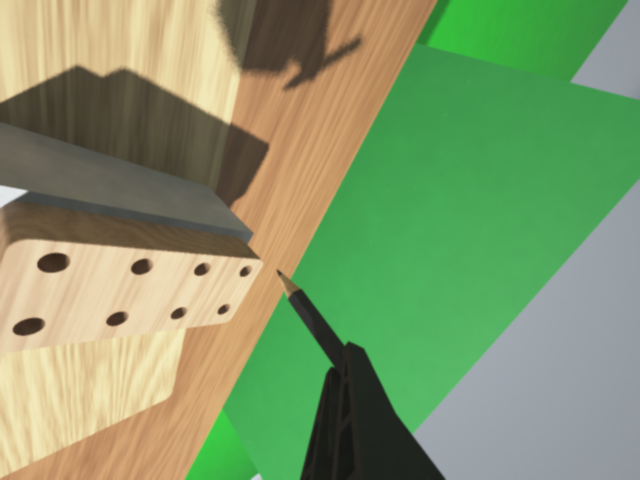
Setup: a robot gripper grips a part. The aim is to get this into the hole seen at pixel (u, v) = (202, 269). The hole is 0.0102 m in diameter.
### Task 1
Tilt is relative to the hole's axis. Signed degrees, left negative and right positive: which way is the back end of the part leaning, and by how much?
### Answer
-6°
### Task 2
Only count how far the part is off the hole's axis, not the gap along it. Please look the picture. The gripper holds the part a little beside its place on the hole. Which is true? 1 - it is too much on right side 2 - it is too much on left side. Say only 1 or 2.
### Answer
1
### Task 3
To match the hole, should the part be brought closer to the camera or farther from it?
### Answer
Farther
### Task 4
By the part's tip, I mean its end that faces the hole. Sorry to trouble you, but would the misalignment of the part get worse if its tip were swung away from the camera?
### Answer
Yes
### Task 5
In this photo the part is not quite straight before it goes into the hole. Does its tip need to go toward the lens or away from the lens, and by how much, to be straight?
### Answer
Toward the lens, 2°
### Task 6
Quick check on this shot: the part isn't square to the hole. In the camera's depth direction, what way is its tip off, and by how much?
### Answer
Away from the camera, 2°
